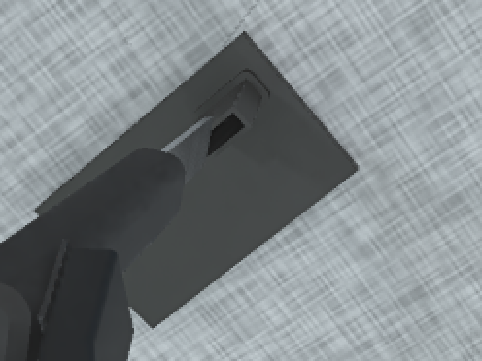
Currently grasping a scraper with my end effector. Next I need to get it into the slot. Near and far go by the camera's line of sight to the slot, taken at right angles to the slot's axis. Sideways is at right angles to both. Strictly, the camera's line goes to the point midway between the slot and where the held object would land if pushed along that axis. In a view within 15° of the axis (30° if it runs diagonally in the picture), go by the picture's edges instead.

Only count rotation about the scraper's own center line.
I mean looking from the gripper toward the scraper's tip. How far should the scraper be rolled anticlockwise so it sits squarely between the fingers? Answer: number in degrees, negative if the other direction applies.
12
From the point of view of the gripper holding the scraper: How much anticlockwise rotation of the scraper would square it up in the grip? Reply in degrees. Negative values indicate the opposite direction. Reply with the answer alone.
12
